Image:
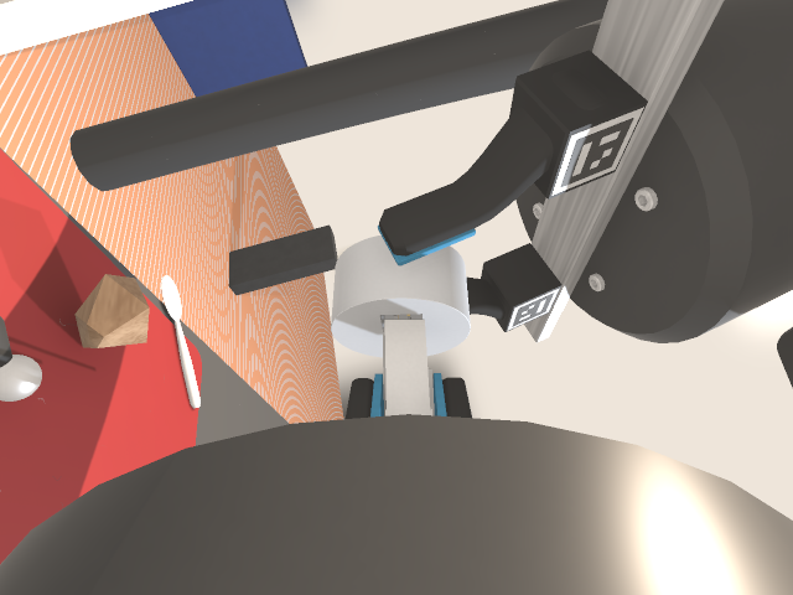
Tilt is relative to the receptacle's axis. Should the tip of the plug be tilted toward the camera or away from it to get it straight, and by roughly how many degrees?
Away from the camera, 3°
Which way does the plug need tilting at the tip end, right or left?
Right
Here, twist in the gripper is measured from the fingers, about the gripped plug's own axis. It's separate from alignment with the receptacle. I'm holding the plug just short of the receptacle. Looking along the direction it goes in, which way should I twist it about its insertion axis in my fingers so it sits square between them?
Counterclockwise
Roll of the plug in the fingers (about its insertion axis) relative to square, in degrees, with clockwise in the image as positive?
5°
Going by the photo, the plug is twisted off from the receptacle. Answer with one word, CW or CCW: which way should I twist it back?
CCW
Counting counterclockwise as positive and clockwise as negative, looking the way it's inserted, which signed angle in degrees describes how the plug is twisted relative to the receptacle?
-7°
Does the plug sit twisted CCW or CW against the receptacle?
It sits twisted 7° CW.
